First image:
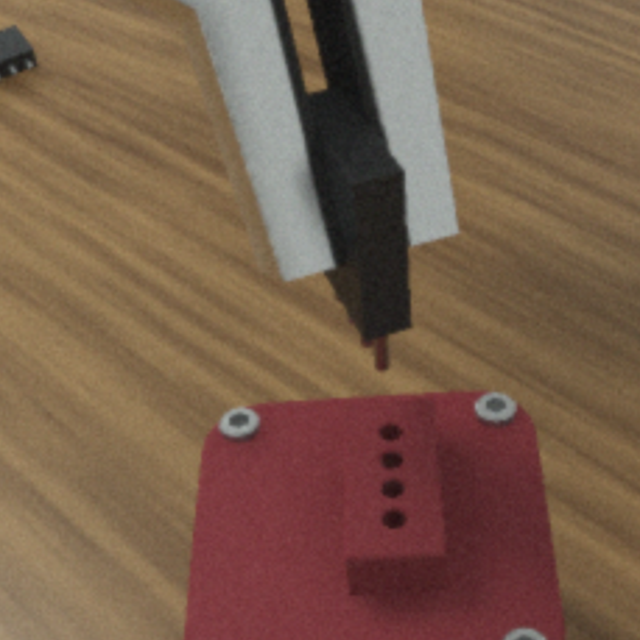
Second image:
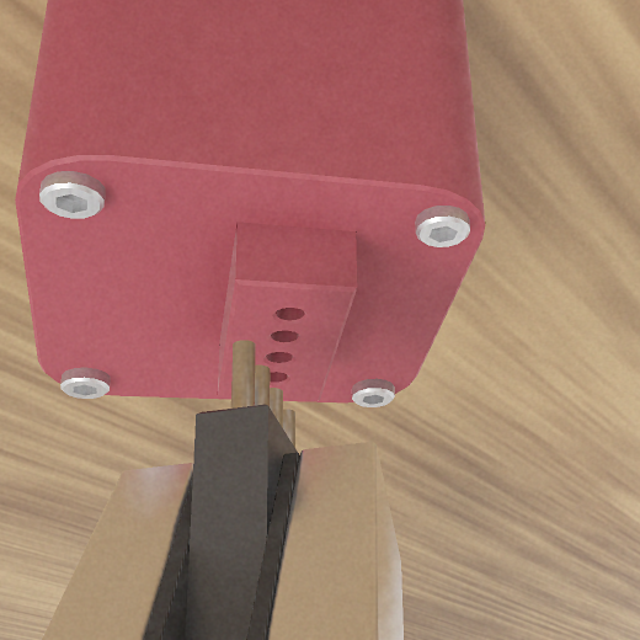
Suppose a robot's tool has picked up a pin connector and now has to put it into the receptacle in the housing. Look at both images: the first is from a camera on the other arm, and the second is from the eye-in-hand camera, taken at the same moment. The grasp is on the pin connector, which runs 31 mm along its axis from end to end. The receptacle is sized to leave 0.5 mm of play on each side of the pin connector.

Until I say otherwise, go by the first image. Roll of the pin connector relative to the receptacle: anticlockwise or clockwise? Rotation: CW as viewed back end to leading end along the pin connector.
anticlockwise
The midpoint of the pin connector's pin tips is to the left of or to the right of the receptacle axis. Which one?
left
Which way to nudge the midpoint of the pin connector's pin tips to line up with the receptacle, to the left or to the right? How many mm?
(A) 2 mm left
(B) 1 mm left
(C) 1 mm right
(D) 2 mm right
D
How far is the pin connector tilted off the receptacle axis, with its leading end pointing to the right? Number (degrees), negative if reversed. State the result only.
-0.3
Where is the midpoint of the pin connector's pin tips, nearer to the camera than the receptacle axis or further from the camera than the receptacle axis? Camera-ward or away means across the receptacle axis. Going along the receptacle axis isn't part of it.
further
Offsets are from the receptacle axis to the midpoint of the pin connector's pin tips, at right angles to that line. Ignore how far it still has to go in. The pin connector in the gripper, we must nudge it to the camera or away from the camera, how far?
To the camera, 15 mm.
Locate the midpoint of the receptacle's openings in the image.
(392, 473)
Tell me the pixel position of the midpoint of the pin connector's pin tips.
(361, 330)
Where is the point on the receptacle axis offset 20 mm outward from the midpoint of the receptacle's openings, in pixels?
(383, 358)
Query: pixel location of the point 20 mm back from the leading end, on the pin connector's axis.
(351, 206)
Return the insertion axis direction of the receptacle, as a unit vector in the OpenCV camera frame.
[0.02, 0.61, 0.80]
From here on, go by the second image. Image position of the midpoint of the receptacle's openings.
(282, 349)
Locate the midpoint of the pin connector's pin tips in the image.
(266, 381)
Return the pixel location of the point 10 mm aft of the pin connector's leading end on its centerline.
(264, 480)
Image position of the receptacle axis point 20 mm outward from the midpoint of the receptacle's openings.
(280, 519)
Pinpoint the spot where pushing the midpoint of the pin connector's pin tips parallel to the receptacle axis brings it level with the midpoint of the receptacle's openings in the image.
(268, 278)
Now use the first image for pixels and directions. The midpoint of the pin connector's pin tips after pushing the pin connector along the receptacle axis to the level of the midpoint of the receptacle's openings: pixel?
(367, 394)
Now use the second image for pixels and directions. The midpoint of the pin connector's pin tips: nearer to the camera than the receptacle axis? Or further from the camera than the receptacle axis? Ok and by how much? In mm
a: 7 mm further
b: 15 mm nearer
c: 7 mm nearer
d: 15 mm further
b
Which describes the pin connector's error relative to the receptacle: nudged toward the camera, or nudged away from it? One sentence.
It's nudged toward the camera.
